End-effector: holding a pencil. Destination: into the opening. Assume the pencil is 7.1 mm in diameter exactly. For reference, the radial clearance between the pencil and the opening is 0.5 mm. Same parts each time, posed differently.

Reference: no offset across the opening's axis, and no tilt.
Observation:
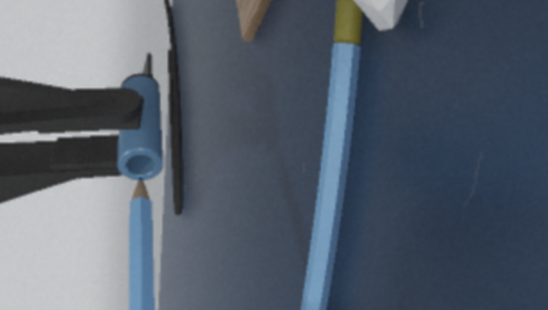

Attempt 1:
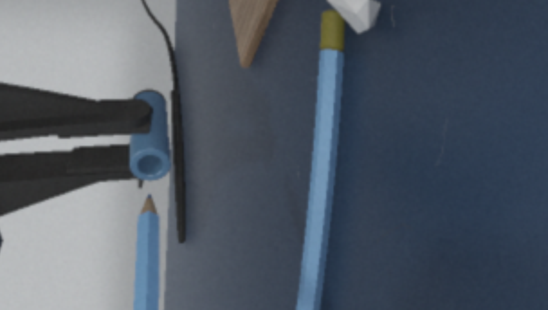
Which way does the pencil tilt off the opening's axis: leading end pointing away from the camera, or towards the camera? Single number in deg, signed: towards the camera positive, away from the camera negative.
0
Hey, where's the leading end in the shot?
(149, 194)
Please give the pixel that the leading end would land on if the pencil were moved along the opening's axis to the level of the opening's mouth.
(148, 156)

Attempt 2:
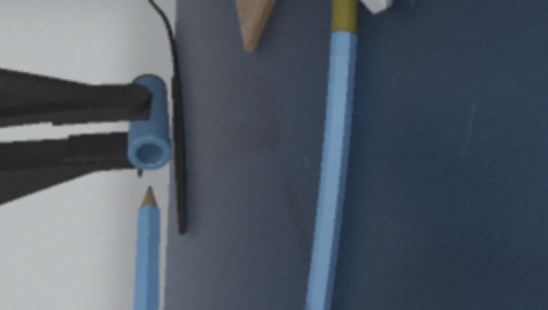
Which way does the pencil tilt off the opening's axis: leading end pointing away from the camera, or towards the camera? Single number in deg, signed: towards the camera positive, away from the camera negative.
+2
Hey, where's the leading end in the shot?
(149, 186)
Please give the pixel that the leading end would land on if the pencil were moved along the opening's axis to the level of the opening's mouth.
(149, 161)

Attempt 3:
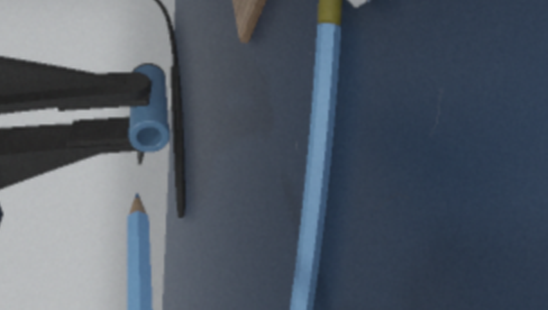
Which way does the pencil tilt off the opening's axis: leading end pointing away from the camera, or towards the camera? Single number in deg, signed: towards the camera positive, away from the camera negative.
-2
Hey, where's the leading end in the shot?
(137, 193)
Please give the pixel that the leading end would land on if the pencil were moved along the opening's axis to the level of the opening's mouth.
(137, 139)
